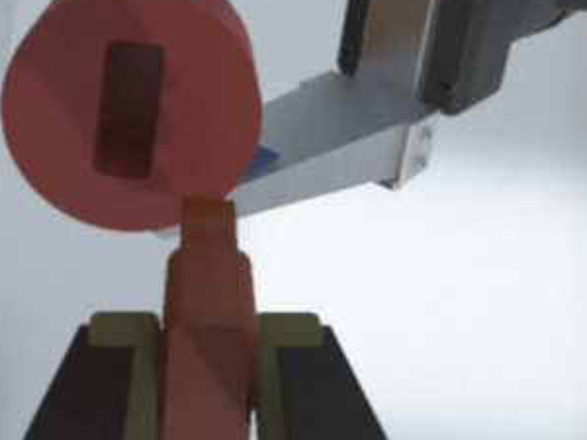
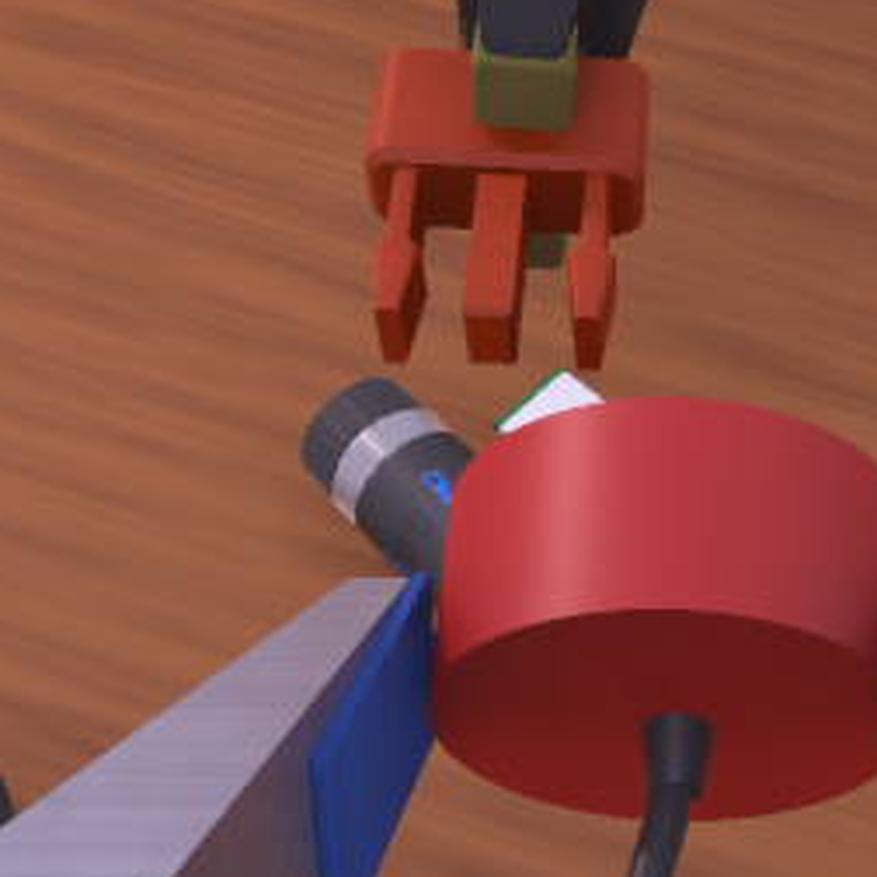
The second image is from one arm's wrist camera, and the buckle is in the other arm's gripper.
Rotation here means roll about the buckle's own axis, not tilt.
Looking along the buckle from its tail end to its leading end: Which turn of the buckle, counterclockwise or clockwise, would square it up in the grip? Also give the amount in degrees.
counterclockwise, 3 degrees
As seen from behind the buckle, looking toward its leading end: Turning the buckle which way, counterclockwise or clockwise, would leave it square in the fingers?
counterclockwise
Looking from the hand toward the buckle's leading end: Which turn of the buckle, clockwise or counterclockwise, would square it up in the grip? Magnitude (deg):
counterclockwise, 3 degrees
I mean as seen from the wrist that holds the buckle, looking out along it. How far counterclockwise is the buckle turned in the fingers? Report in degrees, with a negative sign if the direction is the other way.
-3
